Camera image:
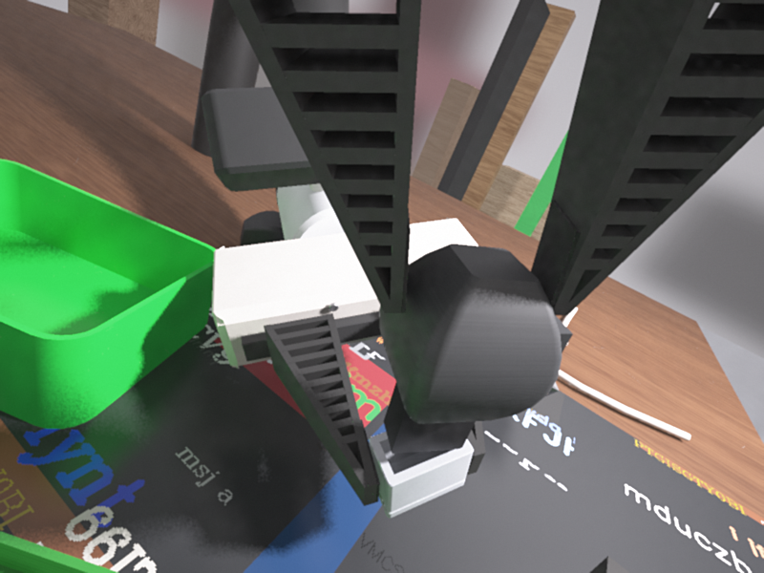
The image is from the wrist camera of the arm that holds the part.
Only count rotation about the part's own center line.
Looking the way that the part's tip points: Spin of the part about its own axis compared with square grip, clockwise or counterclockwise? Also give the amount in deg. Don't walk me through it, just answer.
13.3° counterclockwise
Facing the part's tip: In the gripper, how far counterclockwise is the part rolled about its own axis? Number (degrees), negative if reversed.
-13.3
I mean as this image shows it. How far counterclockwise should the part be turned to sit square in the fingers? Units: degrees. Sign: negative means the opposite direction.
-13.3
